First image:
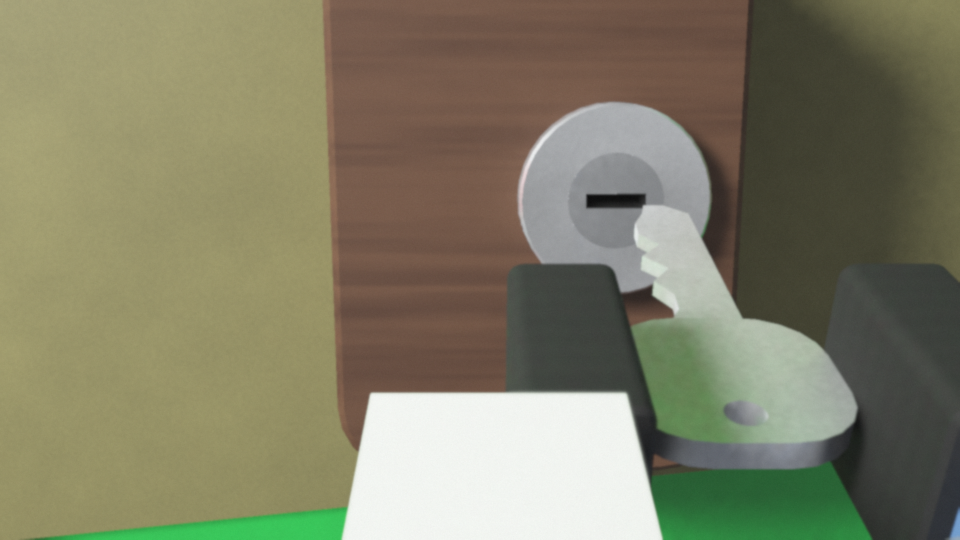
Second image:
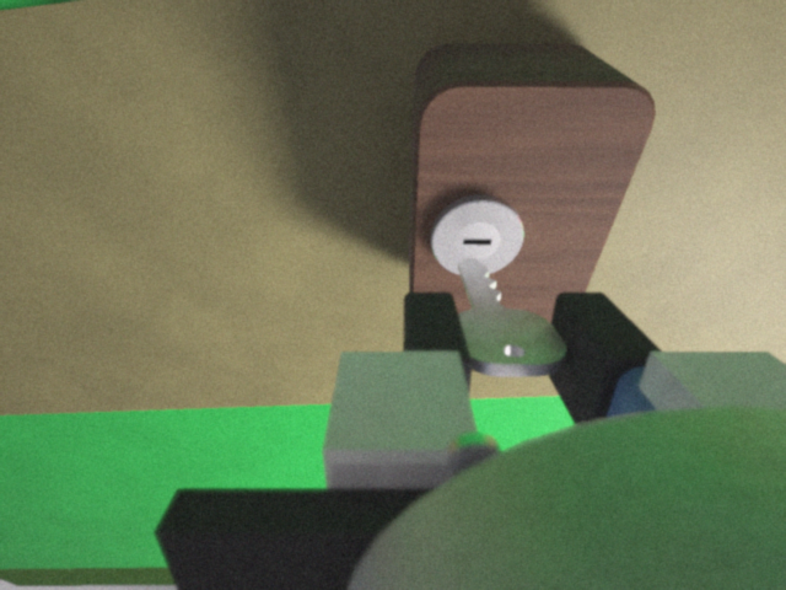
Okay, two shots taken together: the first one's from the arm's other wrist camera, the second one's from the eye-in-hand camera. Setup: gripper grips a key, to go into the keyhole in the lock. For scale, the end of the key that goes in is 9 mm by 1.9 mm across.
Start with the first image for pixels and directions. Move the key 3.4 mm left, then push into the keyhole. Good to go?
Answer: No. Tilt the key's tail end 14.8° up in the image, pivoting on its leading end. Then make that move, and slide it straight in.
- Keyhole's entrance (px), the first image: [616, 201]
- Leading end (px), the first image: [652, 211]
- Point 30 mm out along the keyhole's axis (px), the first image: [657, 233]
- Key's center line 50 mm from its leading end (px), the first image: [740, 419]
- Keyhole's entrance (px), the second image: [477, 241]
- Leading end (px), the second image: [470, 261]
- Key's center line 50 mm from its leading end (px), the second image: [512, 354]
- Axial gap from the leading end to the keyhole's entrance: 10.8 mm
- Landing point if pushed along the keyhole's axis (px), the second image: [467, 241]
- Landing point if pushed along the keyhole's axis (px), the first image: [637, 201]
